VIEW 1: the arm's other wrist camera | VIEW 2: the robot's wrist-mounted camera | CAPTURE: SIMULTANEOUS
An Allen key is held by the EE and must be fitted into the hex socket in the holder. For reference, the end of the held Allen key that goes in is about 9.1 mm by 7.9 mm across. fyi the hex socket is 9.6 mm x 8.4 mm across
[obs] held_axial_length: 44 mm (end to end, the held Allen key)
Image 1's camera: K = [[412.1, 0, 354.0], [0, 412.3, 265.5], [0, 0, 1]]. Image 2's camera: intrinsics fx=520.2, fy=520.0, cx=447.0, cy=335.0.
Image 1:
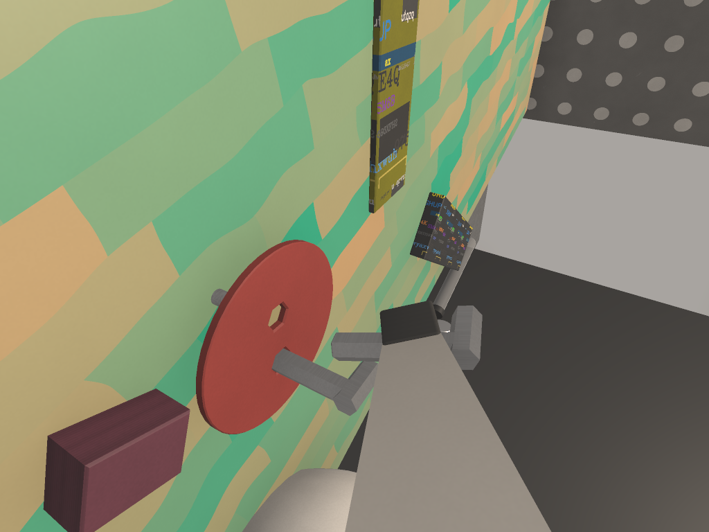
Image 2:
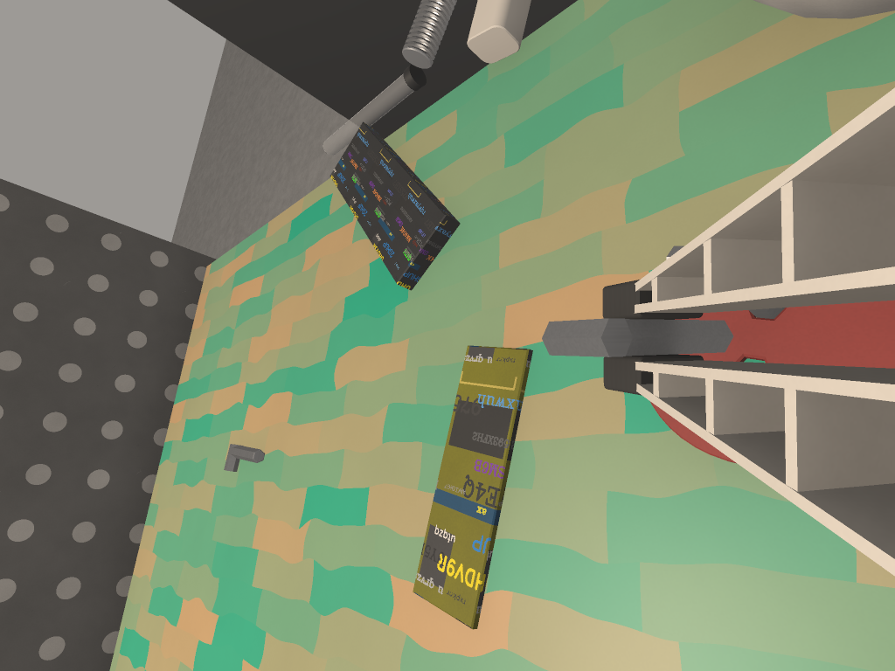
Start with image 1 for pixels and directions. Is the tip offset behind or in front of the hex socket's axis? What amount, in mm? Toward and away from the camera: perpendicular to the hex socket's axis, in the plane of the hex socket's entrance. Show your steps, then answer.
Image 1: tip at (336, 346), hex socket at (278, 317)
Image 2: tip at (717, 336), hex socket at (749, 372)
Let g be the gap along the axis, d the offset away from image 1's camera, and s the offset downward in image 1
s ≈ 1.2 mm
In image 1 it looks 20.4 mm out along the axis: 0.86 g + 0.5 d = 20.4
In image 2 it looks 10.8 mm out along the axis: 0.36 g + 0.88 d - 0.31 s = 10.8
Solving: g = 21.4 mm, d = 3.9 mm
Final answer: 3.9 mm behind

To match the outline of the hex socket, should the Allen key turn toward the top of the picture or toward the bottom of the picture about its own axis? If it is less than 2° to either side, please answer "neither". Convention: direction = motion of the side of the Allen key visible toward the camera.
up

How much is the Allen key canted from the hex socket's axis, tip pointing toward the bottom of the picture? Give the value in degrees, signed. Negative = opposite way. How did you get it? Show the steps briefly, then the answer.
Tip at (336, 346)
30 mm back along its center line: (429, 347)
If it were straight, that would be at (424, 385)
The difference has a component of 37.0 px toward the top of the picture
At about 3.49 px/mm, that's 37.0 / 3.49 = 10.6 mm
Its tail end leans asin(10.6 / 30) = 21° that way, so its tip points toward the bottom of the picture
Final answer: 21
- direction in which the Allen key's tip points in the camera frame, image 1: [-0.92, 0.07, 0.38]
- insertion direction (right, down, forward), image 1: [-0.87, -0.30, 0.39]
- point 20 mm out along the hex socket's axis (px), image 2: (723, 353)
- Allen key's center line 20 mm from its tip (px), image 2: (663, 337)
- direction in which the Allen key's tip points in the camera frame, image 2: [0.87, -0.01, 0.48]
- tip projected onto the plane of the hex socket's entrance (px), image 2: (745, 357)
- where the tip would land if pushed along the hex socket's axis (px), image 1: (282, 323)

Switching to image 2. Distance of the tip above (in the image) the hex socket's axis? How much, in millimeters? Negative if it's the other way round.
4.3

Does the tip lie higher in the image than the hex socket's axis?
yes

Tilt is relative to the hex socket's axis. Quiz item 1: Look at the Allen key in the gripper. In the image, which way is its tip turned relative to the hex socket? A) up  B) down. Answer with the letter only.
A

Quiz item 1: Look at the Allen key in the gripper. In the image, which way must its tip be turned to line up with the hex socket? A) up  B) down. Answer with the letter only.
B
